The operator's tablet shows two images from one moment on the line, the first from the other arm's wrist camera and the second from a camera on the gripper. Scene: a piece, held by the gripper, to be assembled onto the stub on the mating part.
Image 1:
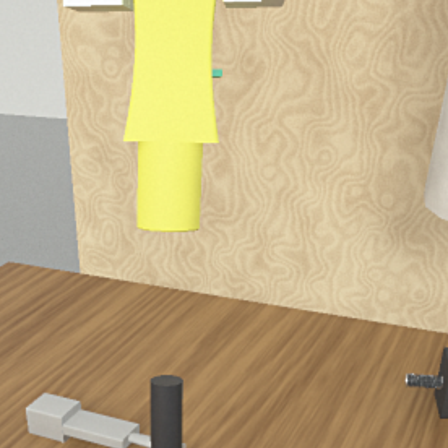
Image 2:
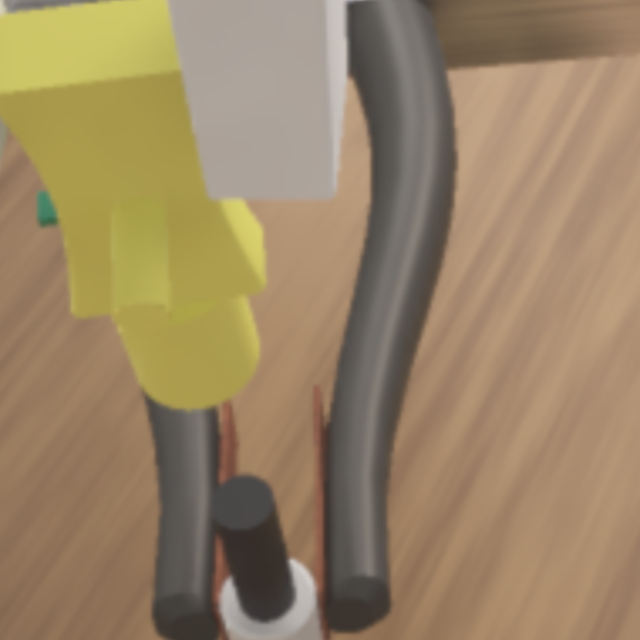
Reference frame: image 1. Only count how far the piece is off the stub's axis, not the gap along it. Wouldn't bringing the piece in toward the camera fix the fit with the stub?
Yes
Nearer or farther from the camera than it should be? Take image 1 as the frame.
farther
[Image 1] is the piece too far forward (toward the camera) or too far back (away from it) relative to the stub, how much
too far back, 1 mm
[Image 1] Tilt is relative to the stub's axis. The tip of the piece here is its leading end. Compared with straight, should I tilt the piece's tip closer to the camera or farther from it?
Farther from the camera.
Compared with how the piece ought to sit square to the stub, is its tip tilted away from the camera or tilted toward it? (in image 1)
Toward it
